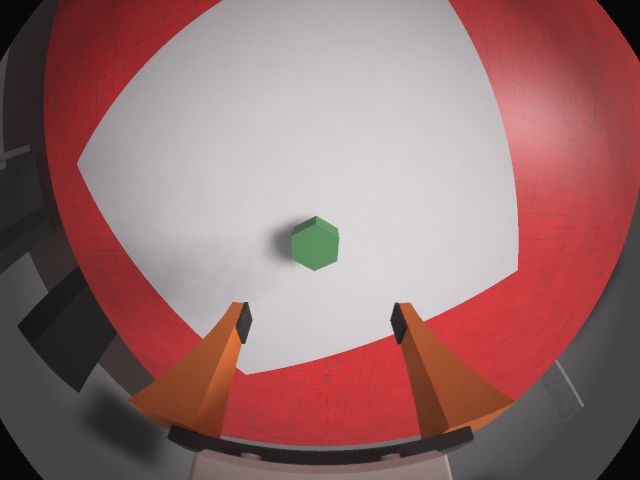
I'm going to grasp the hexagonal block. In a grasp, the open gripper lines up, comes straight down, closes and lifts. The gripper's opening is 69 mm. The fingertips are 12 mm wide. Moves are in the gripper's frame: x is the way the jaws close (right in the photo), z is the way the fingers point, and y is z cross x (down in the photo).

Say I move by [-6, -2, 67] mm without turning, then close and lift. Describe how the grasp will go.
It's held firmly, and lifts cleanly.

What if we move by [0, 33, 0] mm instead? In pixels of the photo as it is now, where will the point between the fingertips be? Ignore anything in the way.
[321, 352]

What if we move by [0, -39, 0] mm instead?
[321, 240]

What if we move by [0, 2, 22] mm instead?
[321, 288]

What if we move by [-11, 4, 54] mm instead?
[304, 261]

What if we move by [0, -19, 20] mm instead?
[321, 256]

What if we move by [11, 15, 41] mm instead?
[338, 284]

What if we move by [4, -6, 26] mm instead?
[328, 272]

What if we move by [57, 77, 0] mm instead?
[398, 381]
